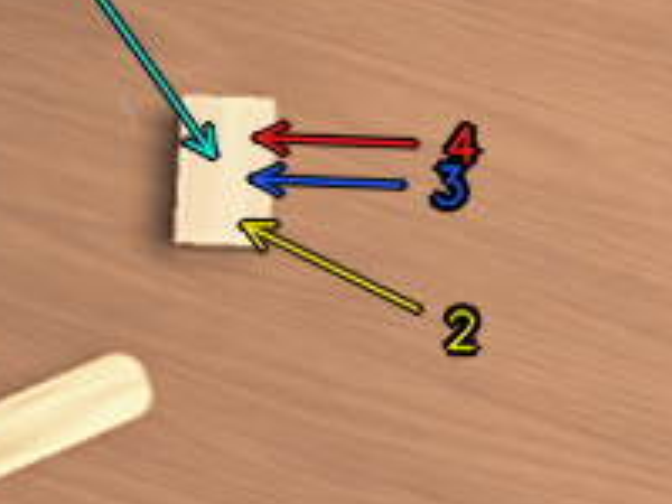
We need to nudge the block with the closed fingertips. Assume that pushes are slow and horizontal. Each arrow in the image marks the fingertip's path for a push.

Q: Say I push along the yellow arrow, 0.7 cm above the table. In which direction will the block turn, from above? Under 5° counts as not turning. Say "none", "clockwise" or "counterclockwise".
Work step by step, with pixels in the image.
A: The push goes from (418, 309) to (244, 224).
In the image, it goes mostly left.
The center of mass is at (227, 175).
The push's line passes below the center of mass.
Pushing left, below the center of mass, turns it clockwise.
Answer: clockwise
